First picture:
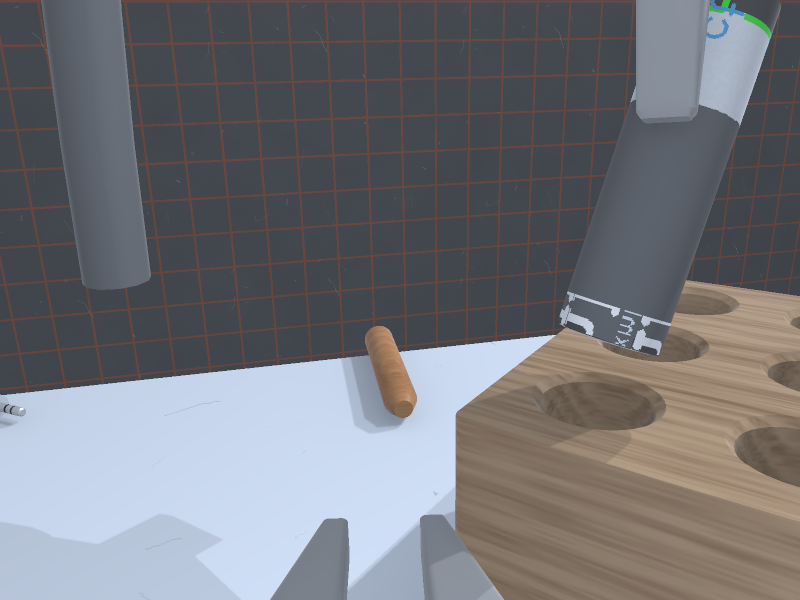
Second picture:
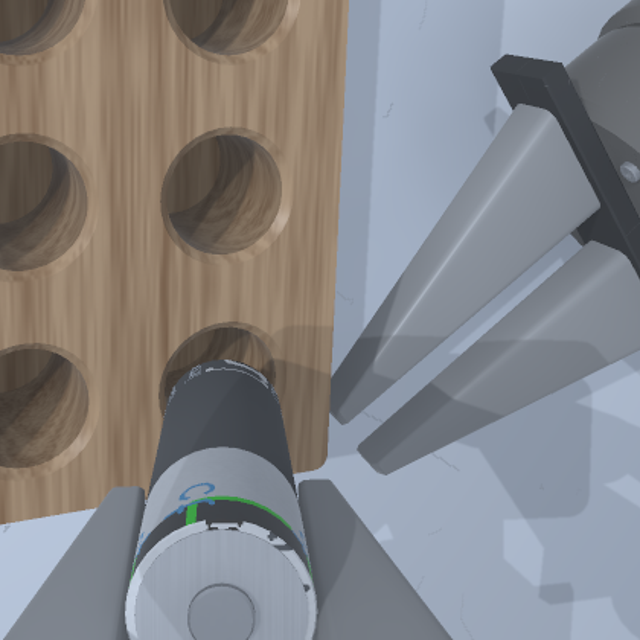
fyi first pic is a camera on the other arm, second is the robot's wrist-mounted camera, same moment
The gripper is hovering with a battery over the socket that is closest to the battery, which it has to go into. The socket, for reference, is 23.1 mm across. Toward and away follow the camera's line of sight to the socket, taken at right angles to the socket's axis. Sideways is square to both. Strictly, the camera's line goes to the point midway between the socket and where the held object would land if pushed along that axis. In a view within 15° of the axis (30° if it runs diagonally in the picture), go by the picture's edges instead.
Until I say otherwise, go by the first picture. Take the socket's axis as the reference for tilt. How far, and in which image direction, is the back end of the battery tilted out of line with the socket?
14° to the right
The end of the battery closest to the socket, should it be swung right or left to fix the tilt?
It should be swung right.
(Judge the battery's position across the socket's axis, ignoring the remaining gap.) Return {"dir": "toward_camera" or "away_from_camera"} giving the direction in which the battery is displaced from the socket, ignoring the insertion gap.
{"dir": "away_from_camera"}
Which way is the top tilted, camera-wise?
Away from the camera.
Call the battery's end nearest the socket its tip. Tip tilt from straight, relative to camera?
17° toward the camera.
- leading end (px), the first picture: (607, 339)
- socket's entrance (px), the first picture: (597, 398)
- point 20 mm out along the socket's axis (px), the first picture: (604, 305)
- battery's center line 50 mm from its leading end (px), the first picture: (688, 99)
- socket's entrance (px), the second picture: (224, 386)
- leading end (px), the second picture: (223, 415)
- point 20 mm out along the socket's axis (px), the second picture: (263, 431)
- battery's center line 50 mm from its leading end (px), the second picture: (222, 535)
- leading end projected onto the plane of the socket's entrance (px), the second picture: (203, 391)
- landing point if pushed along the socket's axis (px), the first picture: (603, 390)
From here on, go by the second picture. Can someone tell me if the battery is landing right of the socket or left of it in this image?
It's landing left of it.
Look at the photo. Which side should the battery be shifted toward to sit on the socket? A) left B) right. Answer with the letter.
B
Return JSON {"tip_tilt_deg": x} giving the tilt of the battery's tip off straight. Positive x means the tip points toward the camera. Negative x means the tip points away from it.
{"tip_tilt_deg": -19}
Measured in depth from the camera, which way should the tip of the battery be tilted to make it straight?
Toward the camera
